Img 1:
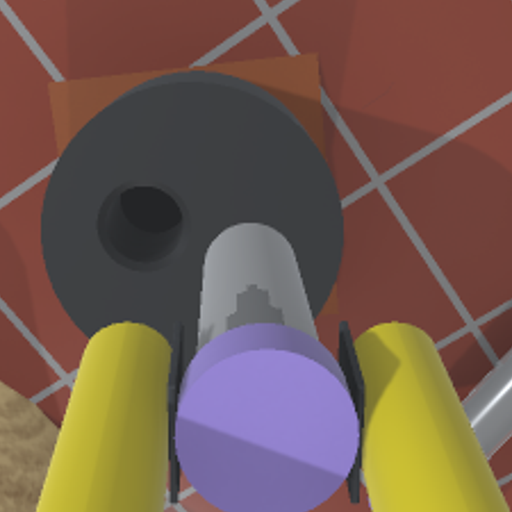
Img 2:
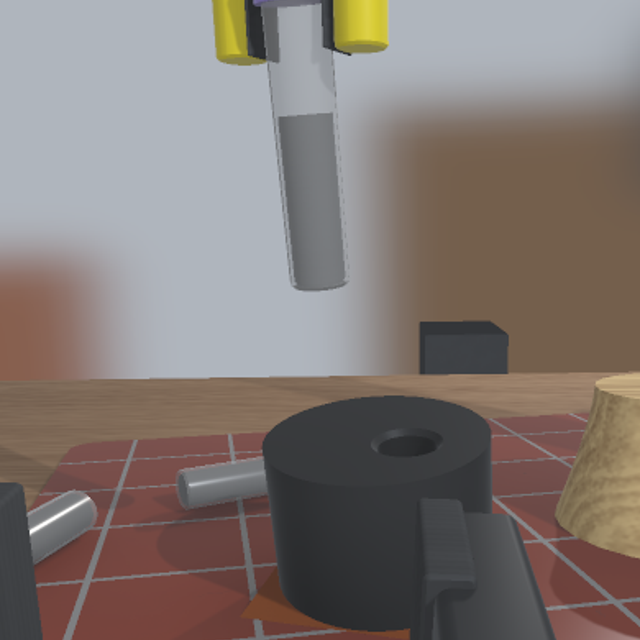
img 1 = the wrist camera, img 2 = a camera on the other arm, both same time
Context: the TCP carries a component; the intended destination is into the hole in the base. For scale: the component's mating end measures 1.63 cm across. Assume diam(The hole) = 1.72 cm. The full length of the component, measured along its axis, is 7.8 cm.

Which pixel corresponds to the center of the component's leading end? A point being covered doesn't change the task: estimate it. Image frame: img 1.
[250, 267]
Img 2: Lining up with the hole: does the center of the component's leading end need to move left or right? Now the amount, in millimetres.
right, 20.9 mm
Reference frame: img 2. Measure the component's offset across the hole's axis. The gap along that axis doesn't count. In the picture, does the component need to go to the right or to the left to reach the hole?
It needs to go to the right.
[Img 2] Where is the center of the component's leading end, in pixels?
[320, 284]
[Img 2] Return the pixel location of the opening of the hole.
[407, 441]
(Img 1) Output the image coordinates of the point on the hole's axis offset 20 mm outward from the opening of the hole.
[136, 245]
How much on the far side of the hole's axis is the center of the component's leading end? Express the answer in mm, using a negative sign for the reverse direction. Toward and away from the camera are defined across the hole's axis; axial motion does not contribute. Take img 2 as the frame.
7.8
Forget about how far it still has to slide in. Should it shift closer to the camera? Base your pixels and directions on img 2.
Yes
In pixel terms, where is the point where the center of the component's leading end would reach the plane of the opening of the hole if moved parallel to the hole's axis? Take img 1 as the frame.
[245, 219]
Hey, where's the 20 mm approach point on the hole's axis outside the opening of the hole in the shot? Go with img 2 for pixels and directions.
[403, 375]
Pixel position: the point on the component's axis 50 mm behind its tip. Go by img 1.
[258, 355]
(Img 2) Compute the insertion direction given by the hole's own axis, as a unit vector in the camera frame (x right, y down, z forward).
[0.07, 0.92, 0.39]
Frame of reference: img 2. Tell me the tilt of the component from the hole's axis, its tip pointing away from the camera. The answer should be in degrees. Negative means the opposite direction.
0
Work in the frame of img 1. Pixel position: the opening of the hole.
[144, 226]
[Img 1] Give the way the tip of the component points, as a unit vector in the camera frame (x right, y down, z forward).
[0.00, -0.28, 0.96]
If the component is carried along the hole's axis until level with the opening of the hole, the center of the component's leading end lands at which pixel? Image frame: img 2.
[334, 436]
